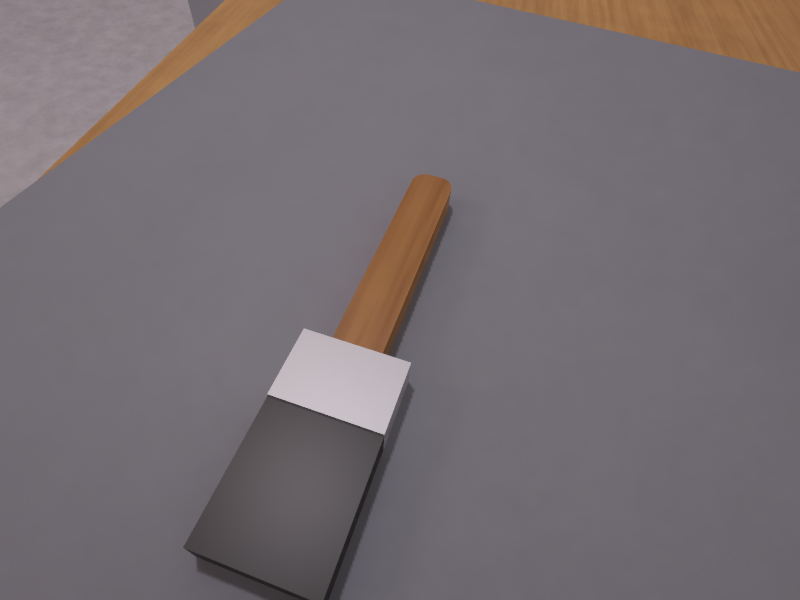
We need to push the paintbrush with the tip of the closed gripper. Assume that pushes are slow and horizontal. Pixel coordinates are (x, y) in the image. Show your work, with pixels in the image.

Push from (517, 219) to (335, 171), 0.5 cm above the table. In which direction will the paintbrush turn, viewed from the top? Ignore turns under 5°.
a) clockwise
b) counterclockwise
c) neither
Center of mass: (356, 356)
Looking along the push, its line passes 9.1 cm right of the center of mass.
Pushing on the right turns it counterclockwise.
Answer: b
